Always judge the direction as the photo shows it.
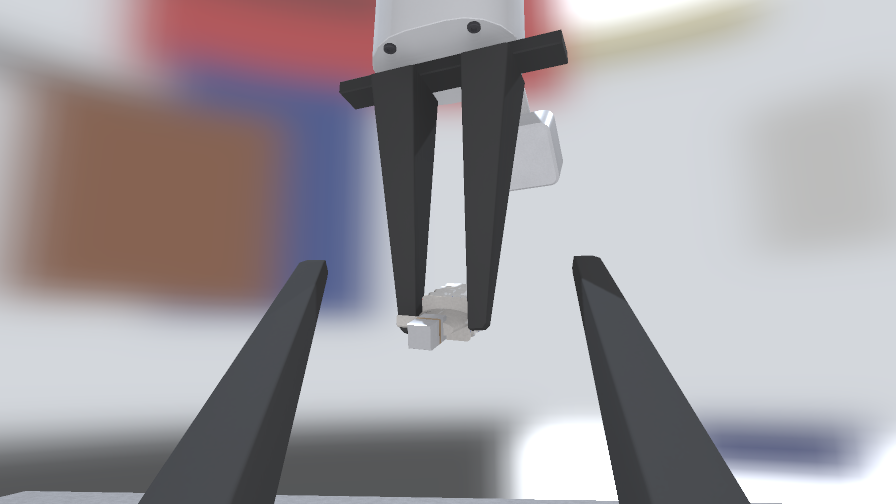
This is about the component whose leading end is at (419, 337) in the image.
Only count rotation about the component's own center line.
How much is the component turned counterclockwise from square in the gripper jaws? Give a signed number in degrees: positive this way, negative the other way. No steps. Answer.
-7

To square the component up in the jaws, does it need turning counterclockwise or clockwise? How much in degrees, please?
counterclockwise, 7°
